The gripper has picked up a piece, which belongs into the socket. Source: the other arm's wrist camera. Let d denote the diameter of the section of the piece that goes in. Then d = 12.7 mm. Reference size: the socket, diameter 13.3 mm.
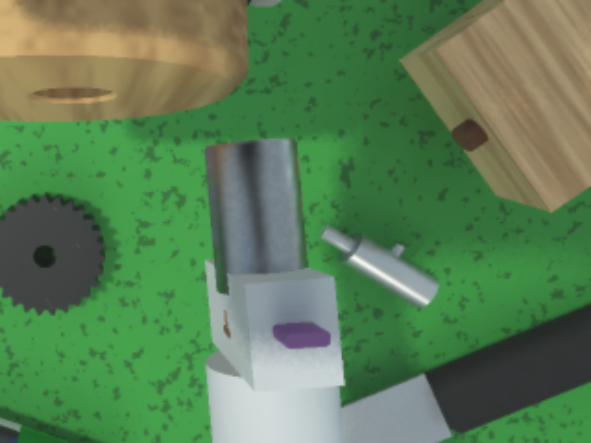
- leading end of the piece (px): (249, 142)
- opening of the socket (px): (72, 96)
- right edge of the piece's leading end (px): (293, 138)
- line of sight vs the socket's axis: 80 deg
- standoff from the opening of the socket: 9.3 mm
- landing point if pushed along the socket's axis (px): (247, 77)

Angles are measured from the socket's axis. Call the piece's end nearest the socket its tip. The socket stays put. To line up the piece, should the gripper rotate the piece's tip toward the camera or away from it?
Rotate the tip 3° away from the camera.

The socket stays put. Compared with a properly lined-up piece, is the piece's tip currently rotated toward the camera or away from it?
The tip is rotated 3° toward the camera.

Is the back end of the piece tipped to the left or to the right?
right

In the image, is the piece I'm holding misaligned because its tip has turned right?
No

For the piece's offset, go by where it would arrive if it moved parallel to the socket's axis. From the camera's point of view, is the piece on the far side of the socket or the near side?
The near side

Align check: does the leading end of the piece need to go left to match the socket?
yes
